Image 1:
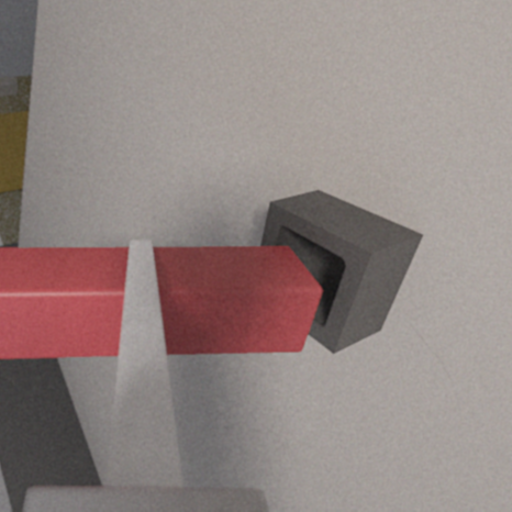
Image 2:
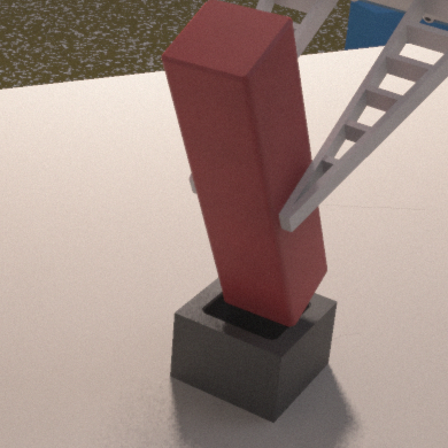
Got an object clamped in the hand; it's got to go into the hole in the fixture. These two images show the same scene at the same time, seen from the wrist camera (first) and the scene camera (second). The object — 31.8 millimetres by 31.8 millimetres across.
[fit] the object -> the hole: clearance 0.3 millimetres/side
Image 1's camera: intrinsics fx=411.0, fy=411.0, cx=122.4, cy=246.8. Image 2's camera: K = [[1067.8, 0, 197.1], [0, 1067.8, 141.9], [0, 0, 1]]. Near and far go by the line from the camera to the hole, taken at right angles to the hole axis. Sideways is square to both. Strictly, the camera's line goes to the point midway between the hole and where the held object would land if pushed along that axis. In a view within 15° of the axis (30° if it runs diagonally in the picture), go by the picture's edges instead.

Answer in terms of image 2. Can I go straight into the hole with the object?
No. Swing the object's rear end 11 degrees right and 22 degrees away from the camera, pivoting on its leading end. Move the object 6.6 mm left and 4.0 mm toward the camera. Then push it straight in.
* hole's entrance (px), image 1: (300, 275)
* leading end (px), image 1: (296, 297)
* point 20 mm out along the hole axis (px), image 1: (264, 288)
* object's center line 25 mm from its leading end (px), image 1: (234, 298)
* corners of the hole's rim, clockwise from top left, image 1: (279, 224), (346, 261), (322, 328), (264, 286)
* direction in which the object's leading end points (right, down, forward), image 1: [1.00, -0.01, 0.06]
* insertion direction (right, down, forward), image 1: [0.88, -0.23, 0.41]
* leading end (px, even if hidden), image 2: (276, 285)
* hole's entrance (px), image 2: (257, 306)
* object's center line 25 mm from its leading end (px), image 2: (268, 246)
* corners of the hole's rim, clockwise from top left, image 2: (201, 310), (242, 276), (312, 303), (273, 340)
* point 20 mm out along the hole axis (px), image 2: (261, 263)
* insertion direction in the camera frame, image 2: [-0.07, 0.91, 0.41]
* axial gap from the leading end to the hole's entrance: 8.3 mm
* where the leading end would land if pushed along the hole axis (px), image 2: (274, 303)
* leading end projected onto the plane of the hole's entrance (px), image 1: (310, 291)
